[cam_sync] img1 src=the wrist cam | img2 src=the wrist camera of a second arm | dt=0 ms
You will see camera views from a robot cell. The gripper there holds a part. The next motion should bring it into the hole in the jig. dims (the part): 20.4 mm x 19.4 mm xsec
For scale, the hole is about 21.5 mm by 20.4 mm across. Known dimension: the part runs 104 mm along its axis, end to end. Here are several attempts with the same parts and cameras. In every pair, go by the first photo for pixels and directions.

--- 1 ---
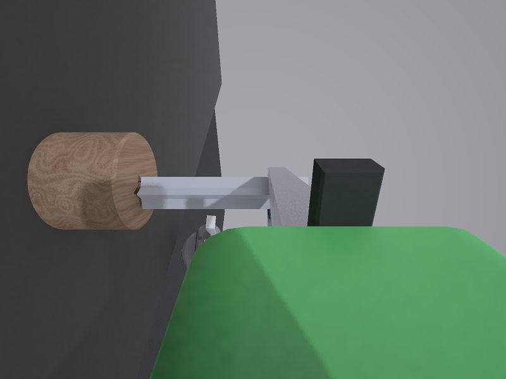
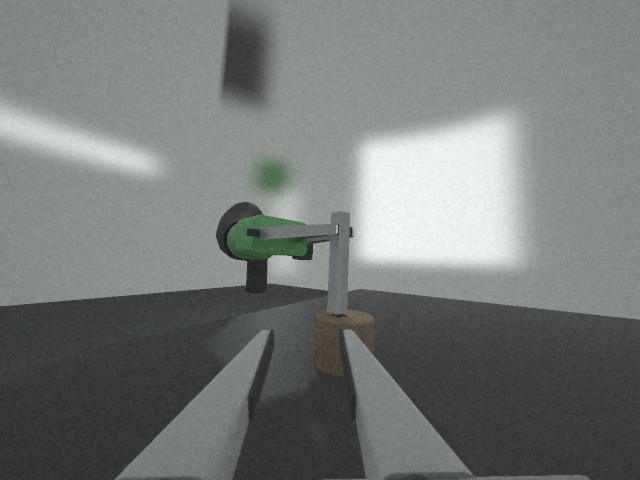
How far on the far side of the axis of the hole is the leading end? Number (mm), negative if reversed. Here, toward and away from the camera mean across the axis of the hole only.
-2.1
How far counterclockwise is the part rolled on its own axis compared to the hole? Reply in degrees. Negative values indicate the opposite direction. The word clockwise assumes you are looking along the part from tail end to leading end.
-1
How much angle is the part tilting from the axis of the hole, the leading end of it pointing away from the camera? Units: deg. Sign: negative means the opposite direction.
0
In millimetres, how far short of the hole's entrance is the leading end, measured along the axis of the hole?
2.6 mm

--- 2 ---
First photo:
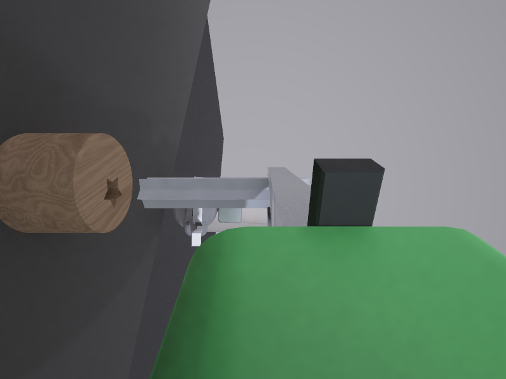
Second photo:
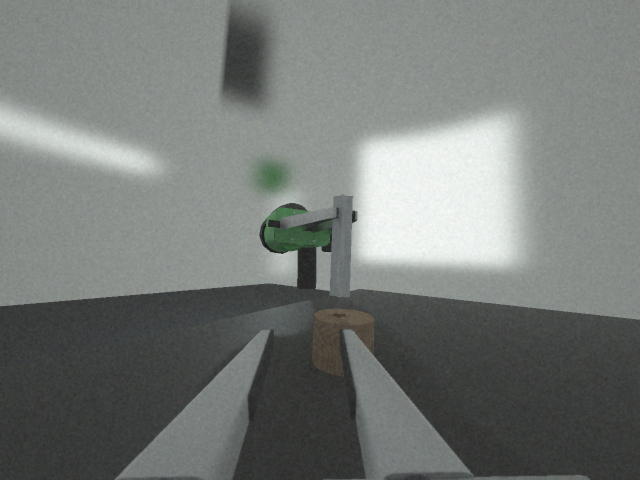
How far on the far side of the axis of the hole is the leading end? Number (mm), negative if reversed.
0.0
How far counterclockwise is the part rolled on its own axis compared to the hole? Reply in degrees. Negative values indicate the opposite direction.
0
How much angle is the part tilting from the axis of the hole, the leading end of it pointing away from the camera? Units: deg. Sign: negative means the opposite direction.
0
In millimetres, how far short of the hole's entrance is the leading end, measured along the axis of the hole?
19.7 mm

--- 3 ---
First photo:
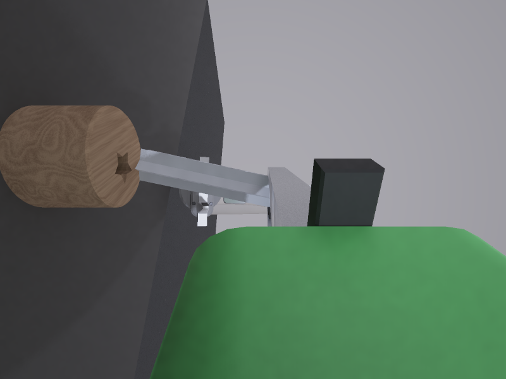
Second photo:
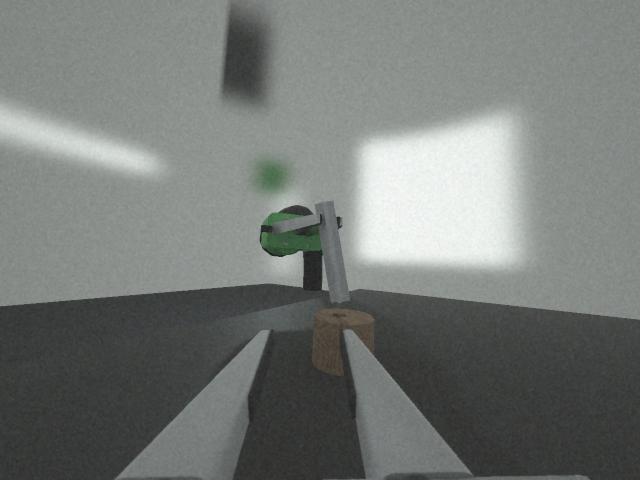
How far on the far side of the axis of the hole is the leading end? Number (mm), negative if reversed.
-4.9
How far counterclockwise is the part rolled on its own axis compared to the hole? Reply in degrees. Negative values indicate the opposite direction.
-3
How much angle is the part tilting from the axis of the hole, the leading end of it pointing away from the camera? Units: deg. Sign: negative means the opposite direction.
-4
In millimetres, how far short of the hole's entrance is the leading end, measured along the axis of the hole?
14.2 mm

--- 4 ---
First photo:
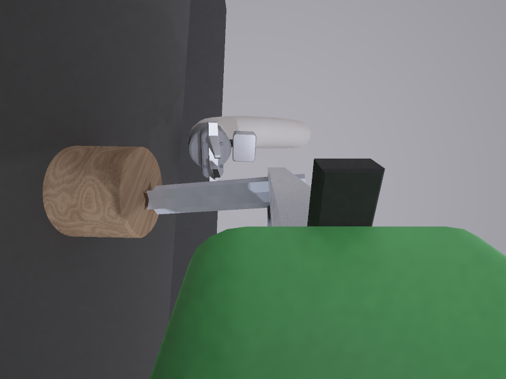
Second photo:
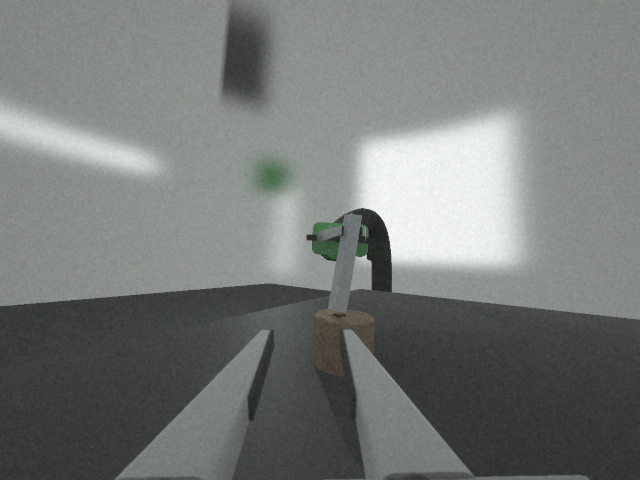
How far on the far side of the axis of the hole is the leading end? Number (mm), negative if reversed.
-1.5
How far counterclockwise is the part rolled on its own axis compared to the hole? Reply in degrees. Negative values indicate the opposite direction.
-15
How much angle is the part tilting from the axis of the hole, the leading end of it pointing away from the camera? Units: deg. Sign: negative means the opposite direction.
9
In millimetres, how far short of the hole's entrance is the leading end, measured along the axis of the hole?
4.1 mm

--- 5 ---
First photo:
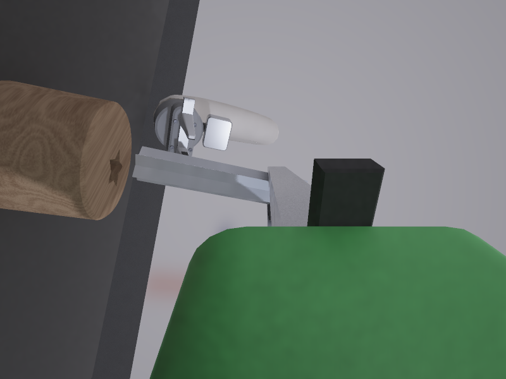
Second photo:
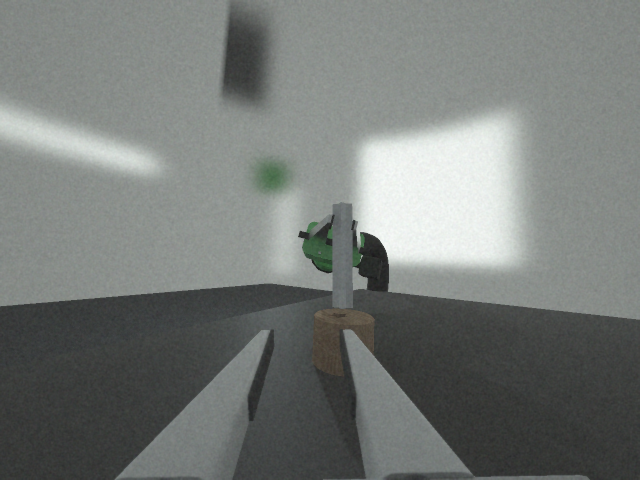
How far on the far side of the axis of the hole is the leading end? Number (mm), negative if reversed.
4.5
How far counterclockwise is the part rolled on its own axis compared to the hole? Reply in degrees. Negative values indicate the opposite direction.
-3
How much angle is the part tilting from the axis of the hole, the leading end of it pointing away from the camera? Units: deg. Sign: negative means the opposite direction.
-1
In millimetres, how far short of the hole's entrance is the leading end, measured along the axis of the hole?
9.9 mm
